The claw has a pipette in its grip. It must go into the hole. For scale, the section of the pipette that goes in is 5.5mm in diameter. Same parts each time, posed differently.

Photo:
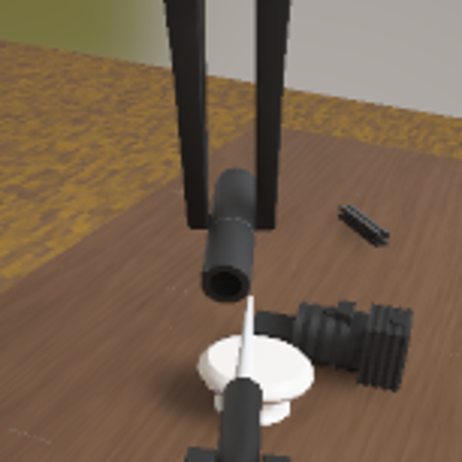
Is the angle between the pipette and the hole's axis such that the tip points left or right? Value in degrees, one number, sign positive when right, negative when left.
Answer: 0
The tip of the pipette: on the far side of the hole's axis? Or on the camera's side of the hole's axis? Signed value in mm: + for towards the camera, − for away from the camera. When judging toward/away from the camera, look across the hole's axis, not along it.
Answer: -2.1
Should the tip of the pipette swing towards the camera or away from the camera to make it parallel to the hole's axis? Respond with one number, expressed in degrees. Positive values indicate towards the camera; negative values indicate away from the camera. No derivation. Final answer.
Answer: 12

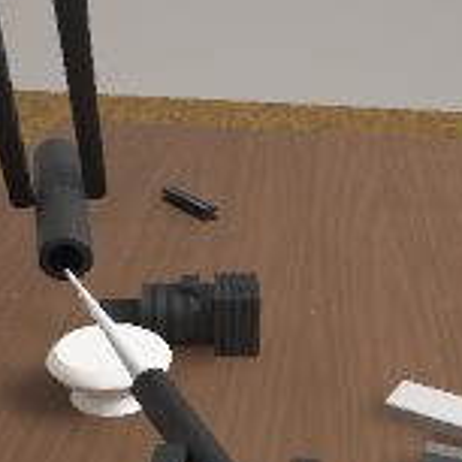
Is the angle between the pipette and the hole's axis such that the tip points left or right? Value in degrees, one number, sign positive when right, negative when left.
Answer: -19
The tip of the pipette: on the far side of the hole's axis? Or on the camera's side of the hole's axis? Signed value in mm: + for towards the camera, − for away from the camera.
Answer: -2.7

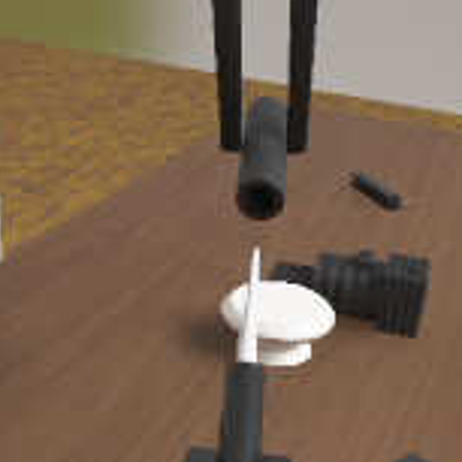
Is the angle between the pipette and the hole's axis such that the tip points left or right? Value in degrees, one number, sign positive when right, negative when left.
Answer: 0
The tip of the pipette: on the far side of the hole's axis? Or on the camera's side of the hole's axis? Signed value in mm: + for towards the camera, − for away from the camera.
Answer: 0.0
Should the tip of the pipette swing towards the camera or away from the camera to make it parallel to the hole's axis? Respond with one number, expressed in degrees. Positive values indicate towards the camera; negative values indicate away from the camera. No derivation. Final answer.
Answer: 0

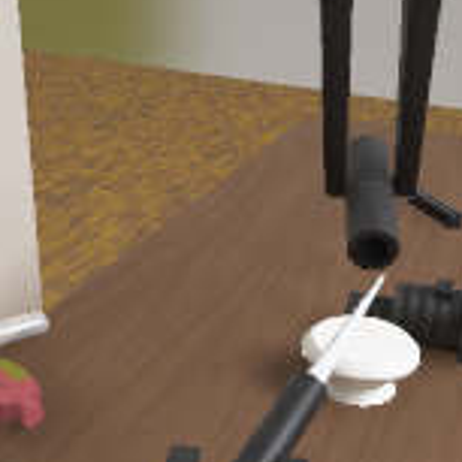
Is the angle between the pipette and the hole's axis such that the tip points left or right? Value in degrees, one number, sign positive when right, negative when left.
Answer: 23
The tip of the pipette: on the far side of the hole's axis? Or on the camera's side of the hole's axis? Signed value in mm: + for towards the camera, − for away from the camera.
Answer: -2.1
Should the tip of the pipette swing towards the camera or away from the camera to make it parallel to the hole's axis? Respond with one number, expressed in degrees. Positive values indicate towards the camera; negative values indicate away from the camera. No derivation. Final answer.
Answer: 6

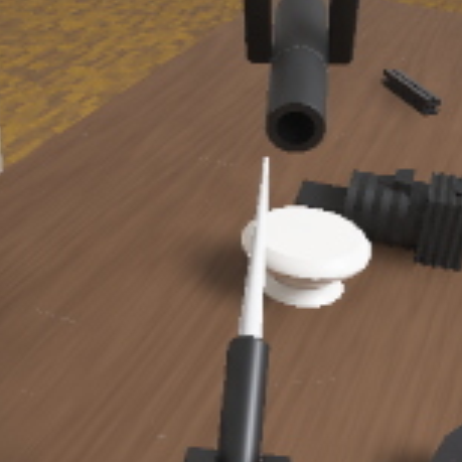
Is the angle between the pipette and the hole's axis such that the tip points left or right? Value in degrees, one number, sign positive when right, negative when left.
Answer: 1
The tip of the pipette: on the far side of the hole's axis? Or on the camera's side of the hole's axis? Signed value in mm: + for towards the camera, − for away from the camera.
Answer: -7.2
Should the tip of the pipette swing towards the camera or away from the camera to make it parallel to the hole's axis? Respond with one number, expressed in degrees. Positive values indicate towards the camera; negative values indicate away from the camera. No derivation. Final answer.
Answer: -18

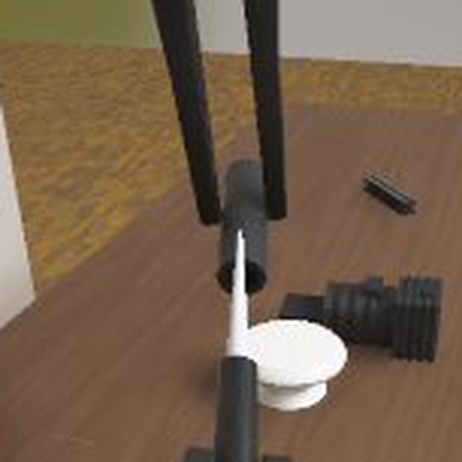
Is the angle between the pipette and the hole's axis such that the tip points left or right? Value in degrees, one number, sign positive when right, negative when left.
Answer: -2
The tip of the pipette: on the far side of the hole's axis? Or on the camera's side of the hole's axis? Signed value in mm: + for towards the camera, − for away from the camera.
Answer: 19.1
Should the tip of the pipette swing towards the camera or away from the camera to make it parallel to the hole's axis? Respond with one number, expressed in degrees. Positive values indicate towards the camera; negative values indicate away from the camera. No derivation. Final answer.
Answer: -2

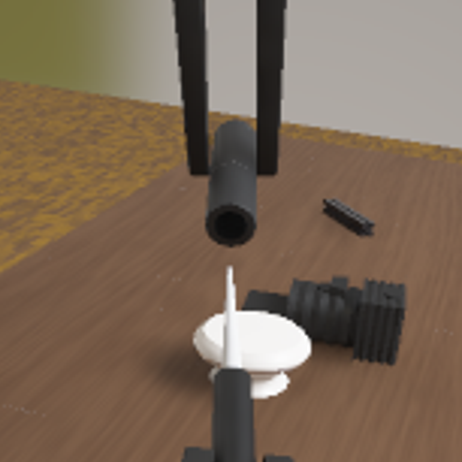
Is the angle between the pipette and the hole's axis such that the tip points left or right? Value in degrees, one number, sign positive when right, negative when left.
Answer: -3
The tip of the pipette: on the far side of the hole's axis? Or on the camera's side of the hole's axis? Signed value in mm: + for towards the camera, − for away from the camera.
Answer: -7.9
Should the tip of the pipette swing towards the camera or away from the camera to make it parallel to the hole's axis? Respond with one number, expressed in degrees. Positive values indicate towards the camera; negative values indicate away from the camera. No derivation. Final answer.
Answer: 3

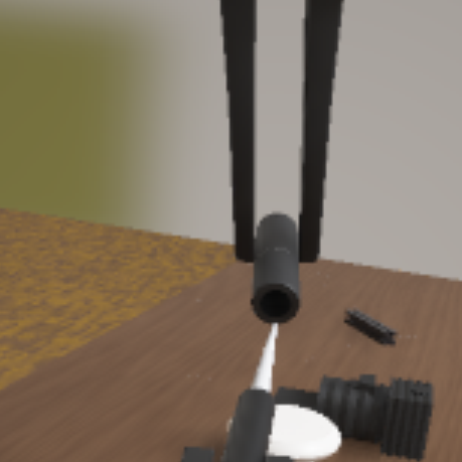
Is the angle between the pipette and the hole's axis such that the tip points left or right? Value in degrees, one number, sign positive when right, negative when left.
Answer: 5
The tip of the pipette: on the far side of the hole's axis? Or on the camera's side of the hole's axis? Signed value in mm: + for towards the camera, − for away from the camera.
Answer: -2.5
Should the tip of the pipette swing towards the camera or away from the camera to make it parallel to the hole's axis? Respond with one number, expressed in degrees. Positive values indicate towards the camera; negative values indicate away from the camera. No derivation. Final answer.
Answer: 7
